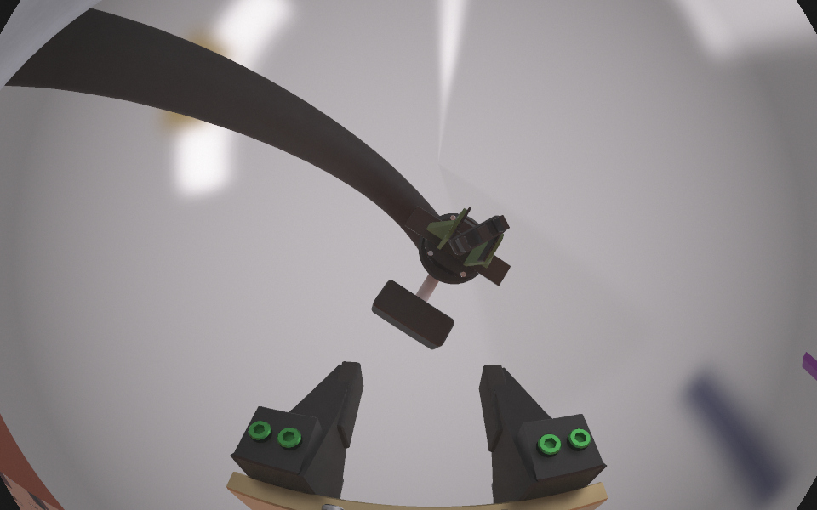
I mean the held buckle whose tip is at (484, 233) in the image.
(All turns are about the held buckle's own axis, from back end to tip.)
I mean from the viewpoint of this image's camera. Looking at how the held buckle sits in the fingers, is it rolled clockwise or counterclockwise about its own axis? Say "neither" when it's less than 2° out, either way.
clockwise

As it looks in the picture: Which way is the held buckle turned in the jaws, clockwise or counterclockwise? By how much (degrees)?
30° clockwise

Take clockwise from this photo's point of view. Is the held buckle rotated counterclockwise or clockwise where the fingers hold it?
clockwise

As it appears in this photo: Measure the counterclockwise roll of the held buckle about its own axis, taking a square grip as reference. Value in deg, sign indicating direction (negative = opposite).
-30
